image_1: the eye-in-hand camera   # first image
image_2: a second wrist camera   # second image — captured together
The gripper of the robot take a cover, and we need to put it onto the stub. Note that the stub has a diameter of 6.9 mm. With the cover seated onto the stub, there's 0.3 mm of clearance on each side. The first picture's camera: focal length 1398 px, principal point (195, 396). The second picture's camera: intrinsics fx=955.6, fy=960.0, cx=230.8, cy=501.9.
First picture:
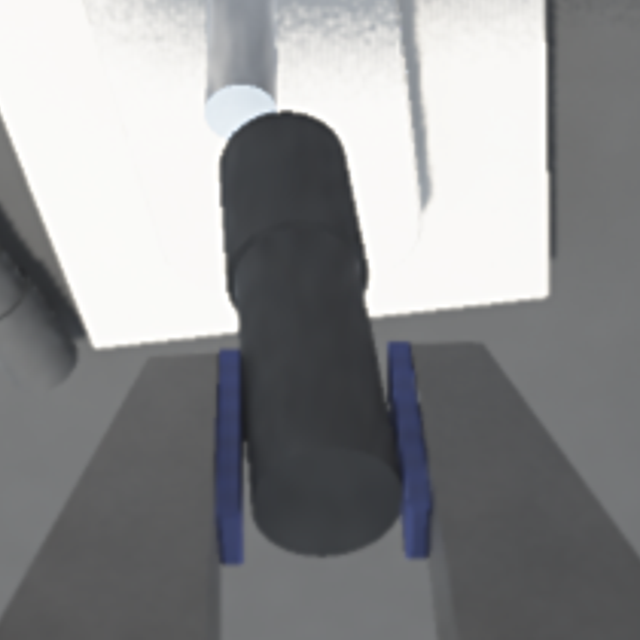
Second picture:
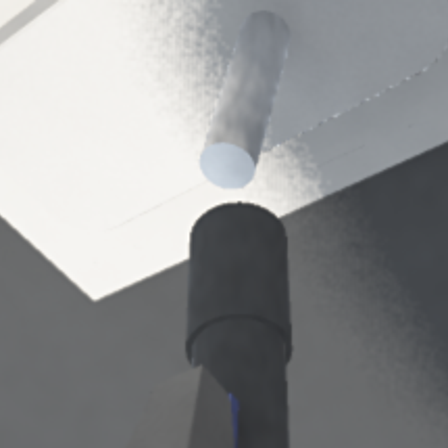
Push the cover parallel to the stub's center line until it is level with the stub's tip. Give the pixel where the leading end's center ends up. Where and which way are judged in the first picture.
(281, 101)
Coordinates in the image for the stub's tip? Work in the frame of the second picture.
(227, 166)
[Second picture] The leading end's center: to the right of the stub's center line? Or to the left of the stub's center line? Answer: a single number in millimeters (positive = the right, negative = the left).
3.5
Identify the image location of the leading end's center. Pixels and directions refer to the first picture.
(282, 166)
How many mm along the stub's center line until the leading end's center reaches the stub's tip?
8.8 mm
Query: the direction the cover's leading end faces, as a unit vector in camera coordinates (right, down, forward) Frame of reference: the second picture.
[0.00, -0.84, 0.54]
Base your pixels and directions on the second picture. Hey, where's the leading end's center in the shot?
(238, 239)
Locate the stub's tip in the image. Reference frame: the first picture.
(240, 114)
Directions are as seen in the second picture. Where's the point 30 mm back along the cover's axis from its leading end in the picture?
(239, 446)
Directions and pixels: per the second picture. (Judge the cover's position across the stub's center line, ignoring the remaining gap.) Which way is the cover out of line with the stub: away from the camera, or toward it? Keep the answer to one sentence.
It is out of line away from the camera.
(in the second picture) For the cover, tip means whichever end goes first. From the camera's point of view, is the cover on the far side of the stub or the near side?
The far side
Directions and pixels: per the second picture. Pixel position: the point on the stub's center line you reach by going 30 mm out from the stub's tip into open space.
(170, 361)
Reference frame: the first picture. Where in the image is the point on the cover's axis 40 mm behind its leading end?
(323, 478)
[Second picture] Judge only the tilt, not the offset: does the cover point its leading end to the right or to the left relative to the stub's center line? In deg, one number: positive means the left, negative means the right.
10.5
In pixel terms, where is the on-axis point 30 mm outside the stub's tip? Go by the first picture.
(237, 360)
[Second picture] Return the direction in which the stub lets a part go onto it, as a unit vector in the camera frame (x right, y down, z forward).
[0.19, -0.85, 0.49]
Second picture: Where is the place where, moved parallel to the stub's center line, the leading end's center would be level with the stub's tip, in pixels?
(251, 187)
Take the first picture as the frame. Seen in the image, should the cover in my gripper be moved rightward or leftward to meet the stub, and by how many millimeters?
Leftward, 3.8 mm
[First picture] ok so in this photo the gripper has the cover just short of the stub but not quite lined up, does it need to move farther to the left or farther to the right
farther to the left
